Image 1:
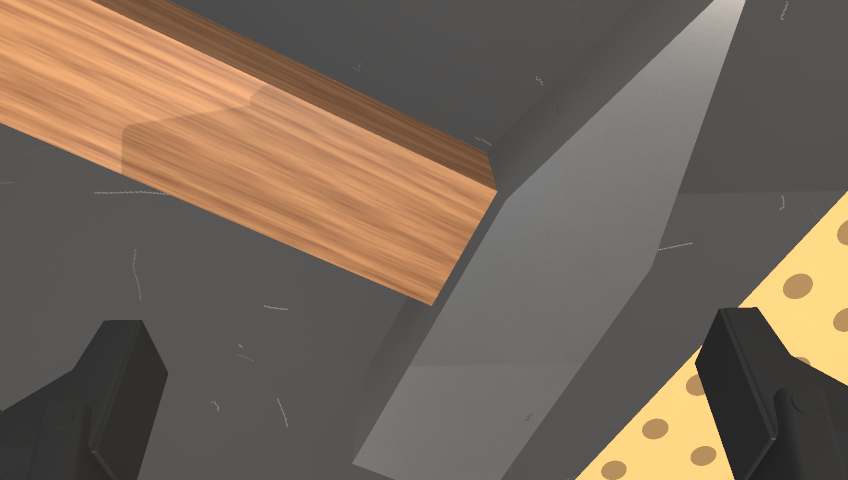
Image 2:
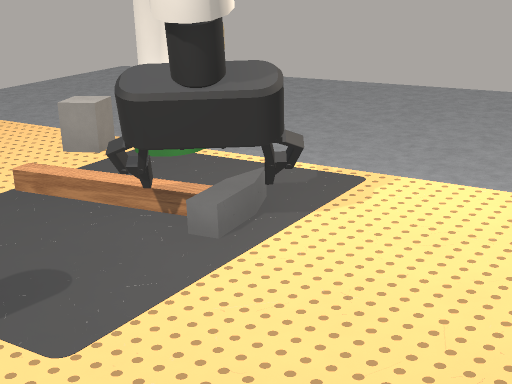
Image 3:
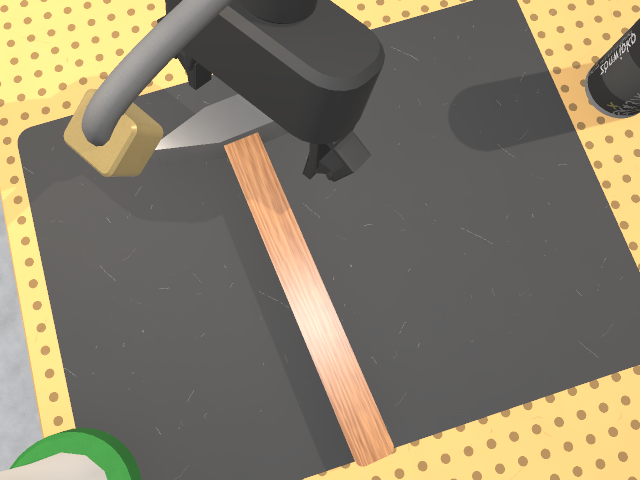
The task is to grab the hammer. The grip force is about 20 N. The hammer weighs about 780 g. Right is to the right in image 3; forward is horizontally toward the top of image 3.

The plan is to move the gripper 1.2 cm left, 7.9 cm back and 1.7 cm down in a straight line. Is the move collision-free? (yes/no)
no
